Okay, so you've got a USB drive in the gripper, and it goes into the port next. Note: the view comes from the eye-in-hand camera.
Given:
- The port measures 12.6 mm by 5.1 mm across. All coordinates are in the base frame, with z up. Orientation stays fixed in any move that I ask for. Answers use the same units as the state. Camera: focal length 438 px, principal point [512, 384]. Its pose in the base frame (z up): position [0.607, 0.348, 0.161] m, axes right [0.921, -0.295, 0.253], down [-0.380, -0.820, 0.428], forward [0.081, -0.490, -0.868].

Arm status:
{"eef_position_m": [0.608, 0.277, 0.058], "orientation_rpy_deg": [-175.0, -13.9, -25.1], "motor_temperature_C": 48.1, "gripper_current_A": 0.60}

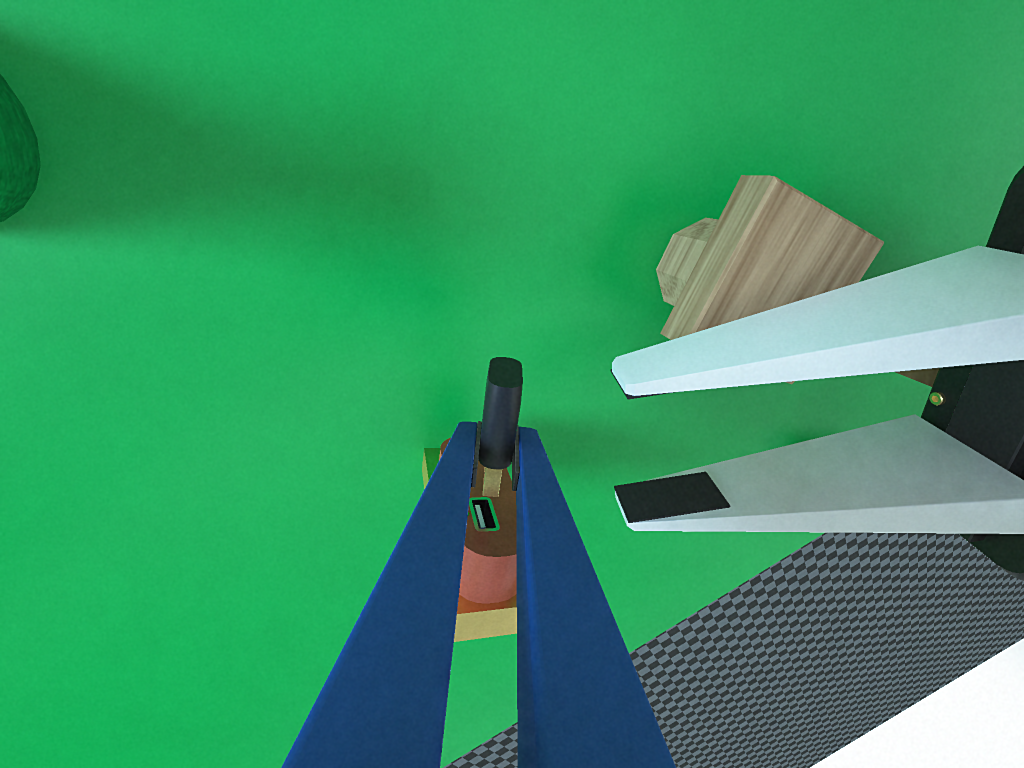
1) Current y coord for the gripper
0.277
